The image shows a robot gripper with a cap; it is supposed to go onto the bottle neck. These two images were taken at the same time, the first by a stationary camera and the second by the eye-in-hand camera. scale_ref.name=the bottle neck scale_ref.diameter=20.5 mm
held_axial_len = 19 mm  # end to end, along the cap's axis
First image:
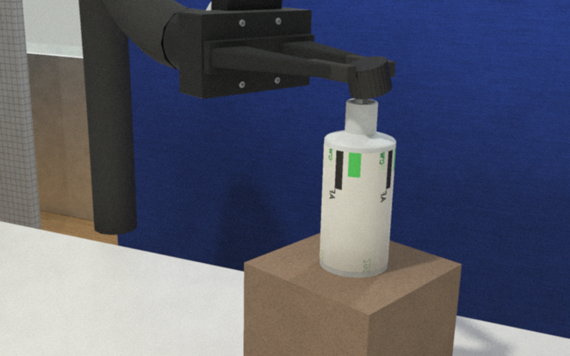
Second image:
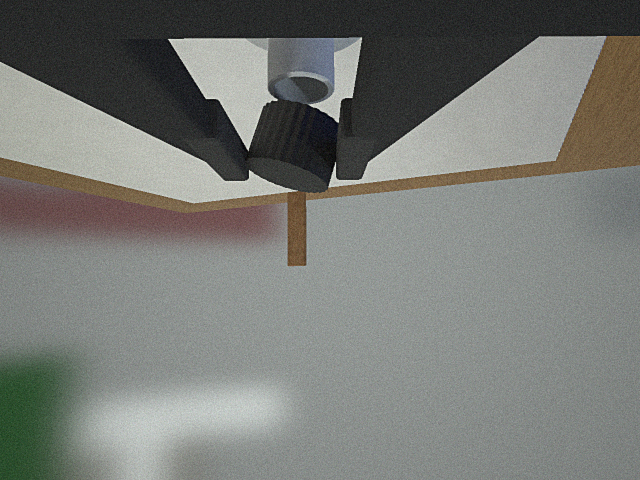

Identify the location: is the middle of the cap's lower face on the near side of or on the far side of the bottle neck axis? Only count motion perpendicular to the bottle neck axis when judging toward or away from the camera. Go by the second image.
Far side
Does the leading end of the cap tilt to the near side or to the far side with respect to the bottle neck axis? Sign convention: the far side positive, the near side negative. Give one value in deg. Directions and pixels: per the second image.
3
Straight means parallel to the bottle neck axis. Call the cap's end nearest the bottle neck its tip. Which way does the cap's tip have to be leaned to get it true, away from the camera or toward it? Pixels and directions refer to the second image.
Toward
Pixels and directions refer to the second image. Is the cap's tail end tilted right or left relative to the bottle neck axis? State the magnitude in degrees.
16° left
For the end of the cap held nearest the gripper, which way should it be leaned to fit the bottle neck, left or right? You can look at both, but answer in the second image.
right
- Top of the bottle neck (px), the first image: (362, 101)
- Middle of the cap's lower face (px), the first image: (371, 91)
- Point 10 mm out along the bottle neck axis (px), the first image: (362, 86)
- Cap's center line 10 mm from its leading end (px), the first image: (368, 76)
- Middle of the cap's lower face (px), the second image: (303, 123)
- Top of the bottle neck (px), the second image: (301, 90)
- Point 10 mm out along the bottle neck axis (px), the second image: (301, 121)
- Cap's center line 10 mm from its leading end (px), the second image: (294, 151)
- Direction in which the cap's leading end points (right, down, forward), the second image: [0.27, -0.94, 0.19]
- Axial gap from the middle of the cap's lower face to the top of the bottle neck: 8 mm
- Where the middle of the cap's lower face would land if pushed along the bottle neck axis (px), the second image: (303, 101)
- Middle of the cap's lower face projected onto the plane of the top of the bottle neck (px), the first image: (370, 103)
